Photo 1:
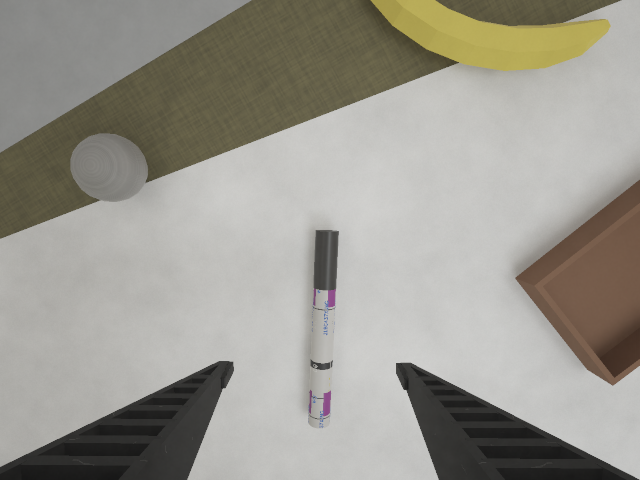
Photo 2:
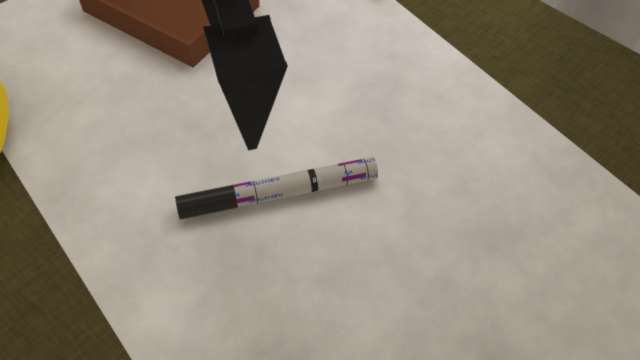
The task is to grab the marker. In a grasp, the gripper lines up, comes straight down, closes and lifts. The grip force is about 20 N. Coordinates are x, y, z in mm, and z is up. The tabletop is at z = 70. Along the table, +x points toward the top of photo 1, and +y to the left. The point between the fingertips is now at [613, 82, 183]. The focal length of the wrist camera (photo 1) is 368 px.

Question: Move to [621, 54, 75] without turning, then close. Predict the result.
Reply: It's held firmly, and lifts cleanly.

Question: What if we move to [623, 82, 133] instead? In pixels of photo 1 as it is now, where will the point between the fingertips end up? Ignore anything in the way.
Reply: [315, 309]

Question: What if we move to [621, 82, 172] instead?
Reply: [315, 337]
